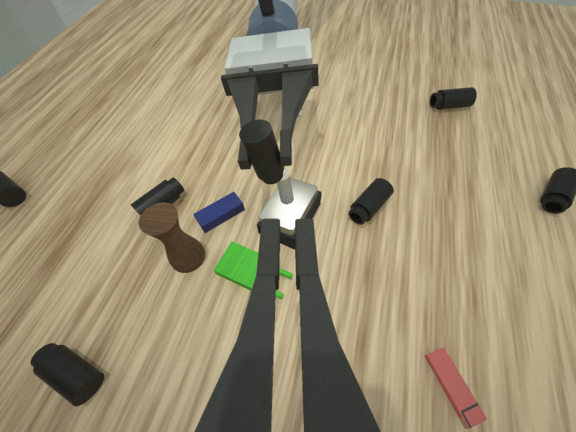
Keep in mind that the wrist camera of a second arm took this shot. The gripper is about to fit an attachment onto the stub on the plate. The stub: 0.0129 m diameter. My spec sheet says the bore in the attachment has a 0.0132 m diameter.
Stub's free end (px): (282, 174)
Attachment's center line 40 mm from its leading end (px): (259, 141)
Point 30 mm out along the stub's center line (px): (277, 148)
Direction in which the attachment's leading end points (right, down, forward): [0.20, 0.52, 0.83]
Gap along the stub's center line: 3.1 mm
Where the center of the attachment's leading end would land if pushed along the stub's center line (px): (273, 178)
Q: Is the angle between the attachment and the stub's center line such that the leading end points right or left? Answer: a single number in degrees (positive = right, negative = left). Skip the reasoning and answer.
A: 5
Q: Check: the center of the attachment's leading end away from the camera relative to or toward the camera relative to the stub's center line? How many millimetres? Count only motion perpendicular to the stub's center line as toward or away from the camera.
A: Toward, 1.9 mm
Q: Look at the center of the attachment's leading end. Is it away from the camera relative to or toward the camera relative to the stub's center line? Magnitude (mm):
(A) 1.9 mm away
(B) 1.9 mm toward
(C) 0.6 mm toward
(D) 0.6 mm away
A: B
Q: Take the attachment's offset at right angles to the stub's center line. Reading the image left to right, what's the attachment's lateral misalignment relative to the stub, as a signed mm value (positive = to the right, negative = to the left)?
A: -8.4 mm
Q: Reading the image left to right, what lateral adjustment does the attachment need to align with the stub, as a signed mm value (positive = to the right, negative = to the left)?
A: +8.4 mm
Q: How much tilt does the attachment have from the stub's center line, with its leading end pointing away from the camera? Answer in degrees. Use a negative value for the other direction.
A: 1
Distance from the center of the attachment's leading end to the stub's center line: 8.6 mm
